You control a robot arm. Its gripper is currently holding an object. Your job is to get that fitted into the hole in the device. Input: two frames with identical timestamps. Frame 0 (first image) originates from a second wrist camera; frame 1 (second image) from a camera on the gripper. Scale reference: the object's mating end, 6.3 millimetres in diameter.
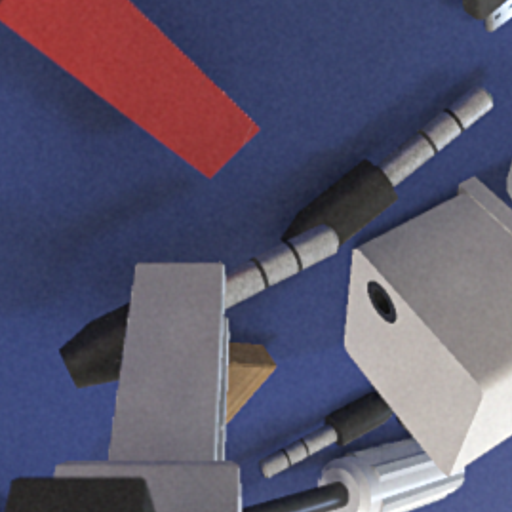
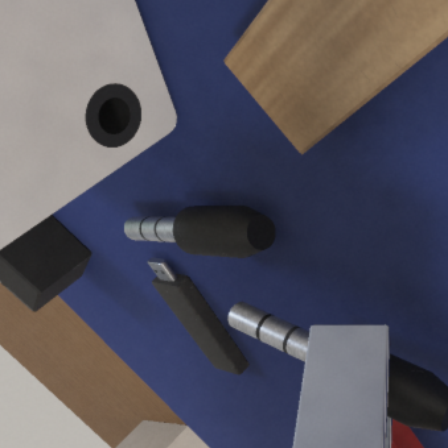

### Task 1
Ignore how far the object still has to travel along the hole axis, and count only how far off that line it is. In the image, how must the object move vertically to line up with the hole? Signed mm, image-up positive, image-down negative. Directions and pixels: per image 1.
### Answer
-18.0 mm
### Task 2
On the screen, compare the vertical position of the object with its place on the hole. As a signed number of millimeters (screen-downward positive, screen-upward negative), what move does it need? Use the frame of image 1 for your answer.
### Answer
+18.0 mm
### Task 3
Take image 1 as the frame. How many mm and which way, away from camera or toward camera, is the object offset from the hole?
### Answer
39.5 mm toward the camera.
